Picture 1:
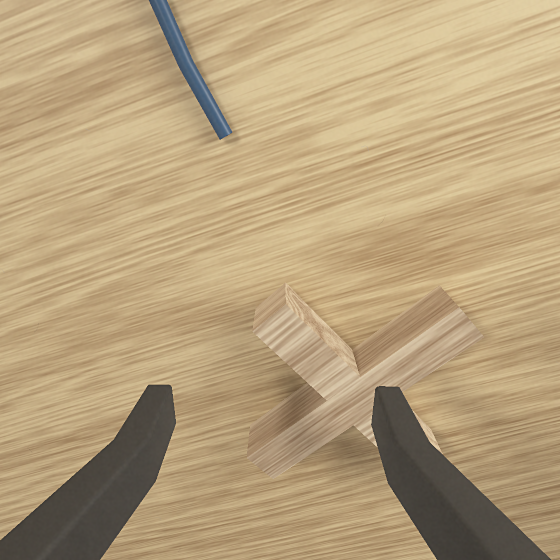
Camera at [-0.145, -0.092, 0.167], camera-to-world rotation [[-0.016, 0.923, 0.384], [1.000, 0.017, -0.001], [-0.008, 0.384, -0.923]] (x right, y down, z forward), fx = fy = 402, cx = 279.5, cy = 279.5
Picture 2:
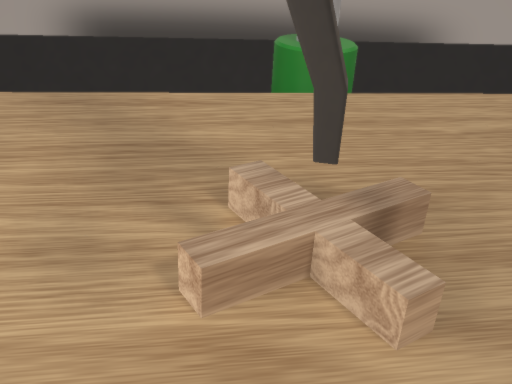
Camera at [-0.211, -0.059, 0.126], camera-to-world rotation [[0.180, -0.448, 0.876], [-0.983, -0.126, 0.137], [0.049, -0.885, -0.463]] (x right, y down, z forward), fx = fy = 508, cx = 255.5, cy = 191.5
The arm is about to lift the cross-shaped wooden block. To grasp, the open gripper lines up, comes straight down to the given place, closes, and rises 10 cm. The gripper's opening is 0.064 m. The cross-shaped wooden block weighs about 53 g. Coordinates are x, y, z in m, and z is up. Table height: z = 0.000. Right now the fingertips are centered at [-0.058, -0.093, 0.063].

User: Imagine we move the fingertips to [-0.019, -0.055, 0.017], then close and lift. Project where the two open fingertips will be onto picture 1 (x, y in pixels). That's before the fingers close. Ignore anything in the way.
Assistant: [287, 406] and [425, 407]

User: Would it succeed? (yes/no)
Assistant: yes
